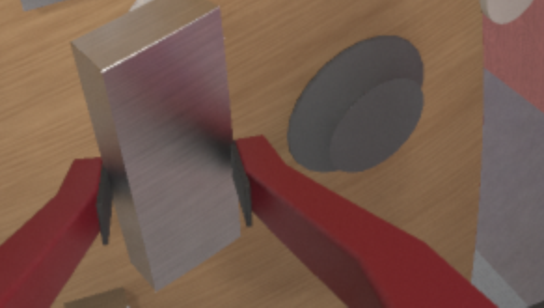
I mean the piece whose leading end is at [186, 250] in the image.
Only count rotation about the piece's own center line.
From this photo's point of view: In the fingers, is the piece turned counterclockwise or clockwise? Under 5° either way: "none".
counterclockwise

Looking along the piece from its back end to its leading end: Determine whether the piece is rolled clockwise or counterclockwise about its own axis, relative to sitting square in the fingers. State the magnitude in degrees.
30.8° counterclockwise

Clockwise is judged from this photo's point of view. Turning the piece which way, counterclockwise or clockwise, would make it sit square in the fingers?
clockwise
